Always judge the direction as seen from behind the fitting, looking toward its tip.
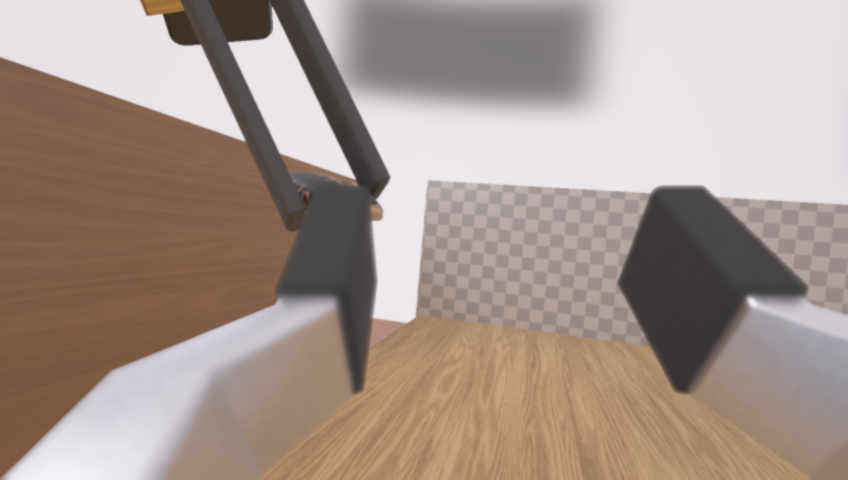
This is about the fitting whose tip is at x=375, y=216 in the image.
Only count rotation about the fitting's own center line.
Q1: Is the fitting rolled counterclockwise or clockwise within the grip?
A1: Counterclockwise
